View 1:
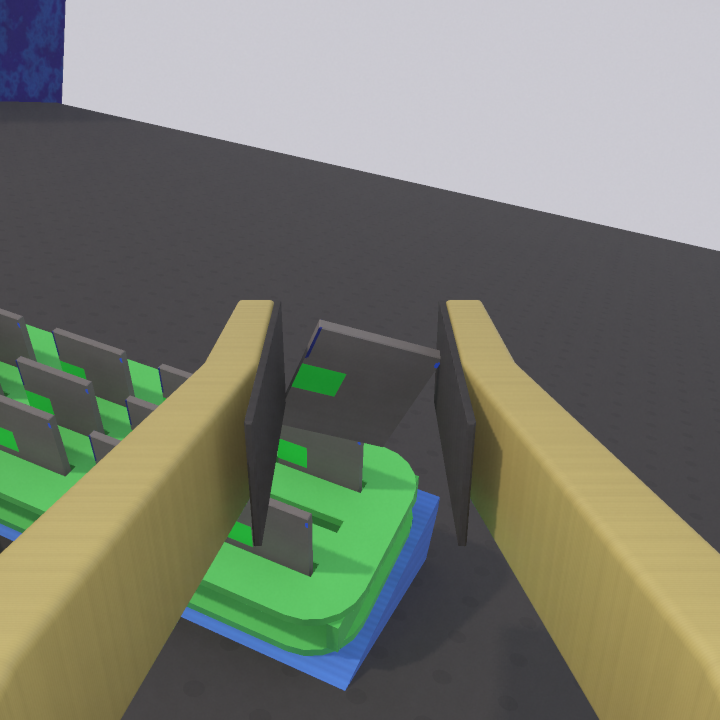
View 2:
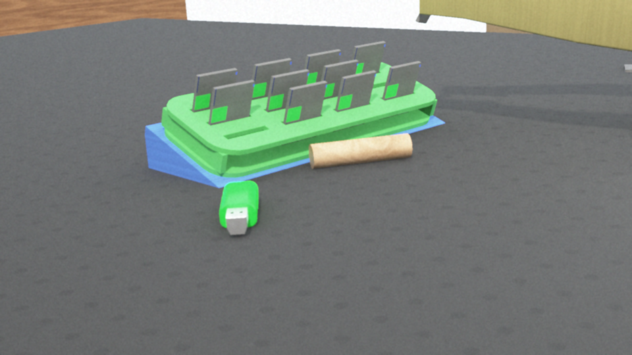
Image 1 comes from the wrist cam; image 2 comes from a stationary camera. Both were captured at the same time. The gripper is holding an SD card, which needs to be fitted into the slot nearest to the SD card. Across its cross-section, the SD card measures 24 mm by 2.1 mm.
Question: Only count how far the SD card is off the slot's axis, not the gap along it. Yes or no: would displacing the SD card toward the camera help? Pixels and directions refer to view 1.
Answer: No
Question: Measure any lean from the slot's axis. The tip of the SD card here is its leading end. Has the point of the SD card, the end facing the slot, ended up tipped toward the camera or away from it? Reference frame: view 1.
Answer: Away from it
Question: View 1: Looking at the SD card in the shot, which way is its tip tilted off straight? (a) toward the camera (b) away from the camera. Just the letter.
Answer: b
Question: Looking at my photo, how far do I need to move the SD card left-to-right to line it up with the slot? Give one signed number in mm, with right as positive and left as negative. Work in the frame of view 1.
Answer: -8.4 mm
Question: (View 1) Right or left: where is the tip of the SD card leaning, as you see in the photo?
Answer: left
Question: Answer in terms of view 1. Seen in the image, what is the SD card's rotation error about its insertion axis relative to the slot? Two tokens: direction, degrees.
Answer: anticlockwise 24
